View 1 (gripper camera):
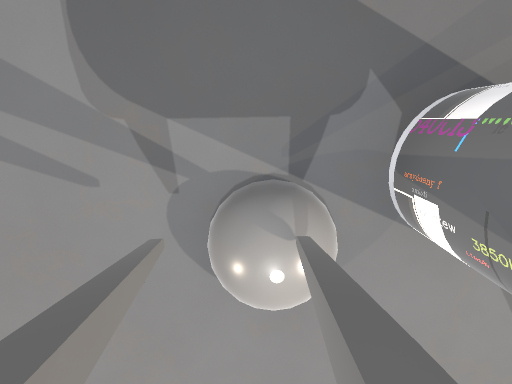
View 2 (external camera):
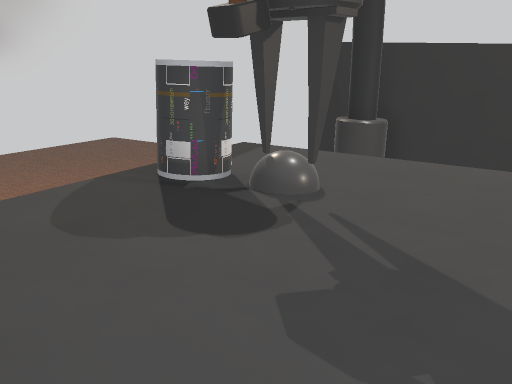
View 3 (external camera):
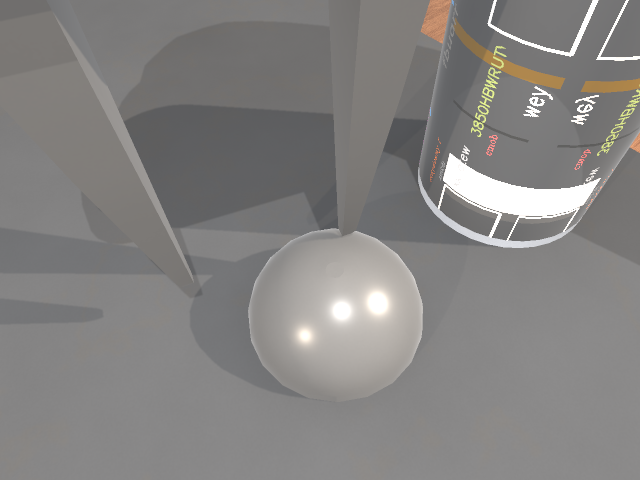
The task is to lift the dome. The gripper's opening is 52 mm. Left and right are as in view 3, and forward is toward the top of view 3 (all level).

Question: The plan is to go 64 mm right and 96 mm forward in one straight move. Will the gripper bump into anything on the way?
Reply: Yes.
